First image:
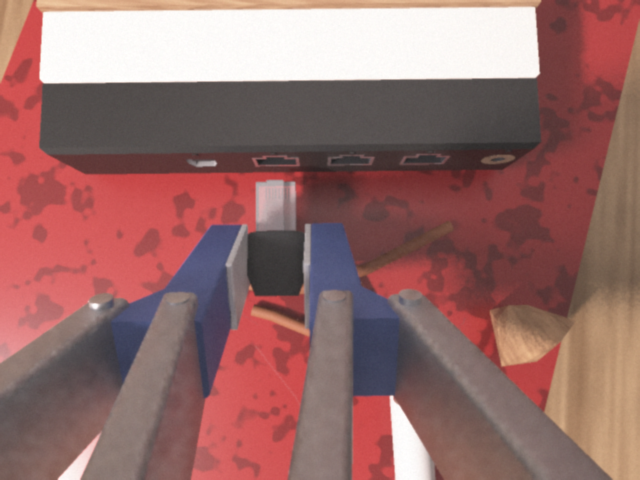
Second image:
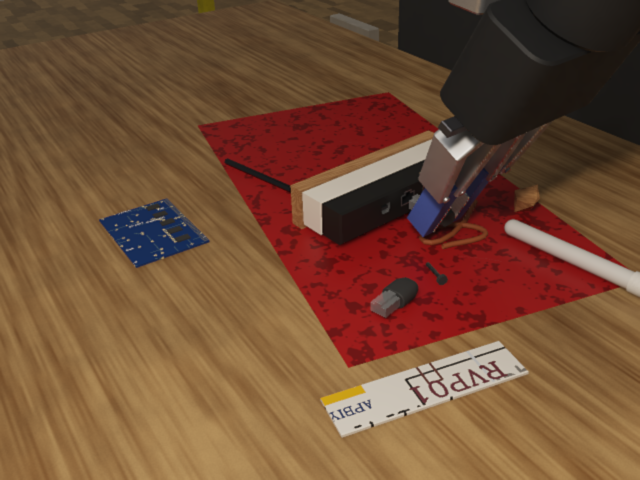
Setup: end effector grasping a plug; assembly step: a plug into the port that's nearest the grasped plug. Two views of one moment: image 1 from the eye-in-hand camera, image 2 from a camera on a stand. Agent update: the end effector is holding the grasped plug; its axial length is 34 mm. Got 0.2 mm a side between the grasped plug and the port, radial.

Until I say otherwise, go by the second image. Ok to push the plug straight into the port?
Yes. It's lined up and straight, so push it straight in.
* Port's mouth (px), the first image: (276,162)
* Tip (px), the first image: (276,184)
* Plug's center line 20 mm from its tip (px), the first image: (276,249)
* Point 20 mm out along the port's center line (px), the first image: (276,227)
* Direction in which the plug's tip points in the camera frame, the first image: [-0.01, -0.99, 0.11]
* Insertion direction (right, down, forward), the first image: [-0.01, -0.99, 0.11]
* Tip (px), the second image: (414,201)
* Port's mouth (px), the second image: (407,198)
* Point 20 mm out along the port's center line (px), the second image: (427,208)
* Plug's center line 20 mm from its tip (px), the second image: (434,212)
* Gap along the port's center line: 6.8 mm
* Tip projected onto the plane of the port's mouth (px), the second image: (407,198)
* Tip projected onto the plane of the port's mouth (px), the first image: (276,162)
